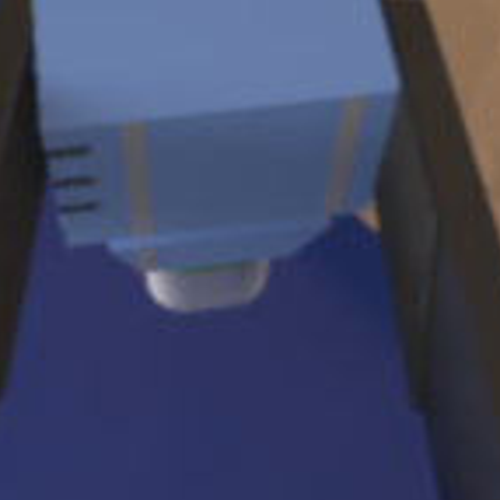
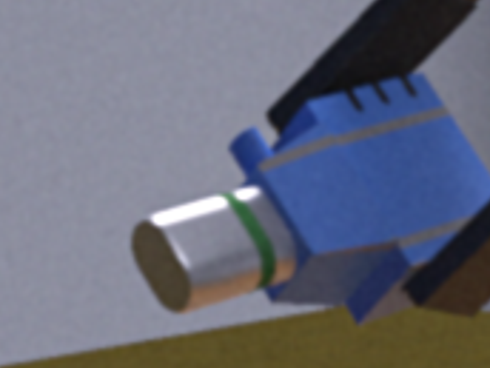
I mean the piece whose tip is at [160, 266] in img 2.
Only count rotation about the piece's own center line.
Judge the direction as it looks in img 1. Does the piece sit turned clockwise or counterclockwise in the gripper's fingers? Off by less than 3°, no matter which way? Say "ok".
counterclockwise
